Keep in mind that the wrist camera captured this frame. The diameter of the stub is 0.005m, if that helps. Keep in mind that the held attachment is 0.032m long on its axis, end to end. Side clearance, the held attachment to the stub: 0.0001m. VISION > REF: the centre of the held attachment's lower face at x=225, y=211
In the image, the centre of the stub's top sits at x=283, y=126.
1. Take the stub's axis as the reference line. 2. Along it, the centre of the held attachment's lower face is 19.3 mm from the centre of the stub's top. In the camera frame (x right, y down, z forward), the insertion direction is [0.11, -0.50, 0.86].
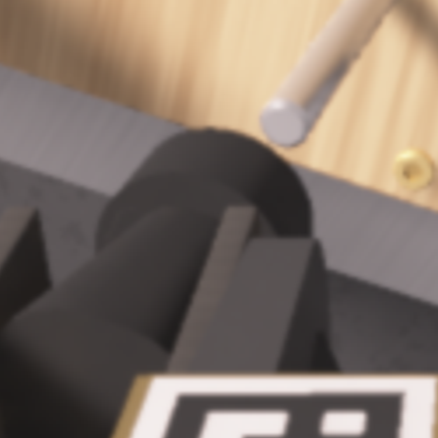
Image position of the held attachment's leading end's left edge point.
x=136, y=207
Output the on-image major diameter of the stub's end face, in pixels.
41 px
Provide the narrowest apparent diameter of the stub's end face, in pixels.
35 px
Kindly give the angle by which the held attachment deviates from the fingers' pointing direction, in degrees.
7.6°
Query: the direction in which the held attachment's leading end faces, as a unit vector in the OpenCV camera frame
[0.11, -0.49, 0.86]
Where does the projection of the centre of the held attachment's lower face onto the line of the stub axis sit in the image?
x=224, y=211
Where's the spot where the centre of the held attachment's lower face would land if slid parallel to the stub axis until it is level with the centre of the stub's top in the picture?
x=284, y=126
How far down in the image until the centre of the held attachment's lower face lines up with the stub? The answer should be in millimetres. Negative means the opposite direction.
0.0
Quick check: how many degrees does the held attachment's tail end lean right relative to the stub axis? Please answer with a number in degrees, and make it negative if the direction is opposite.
0.1
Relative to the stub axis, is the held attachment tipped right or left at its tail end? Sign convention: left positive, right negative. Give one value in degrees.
-0.1
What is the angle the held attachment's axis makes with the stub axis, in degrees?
0.2°
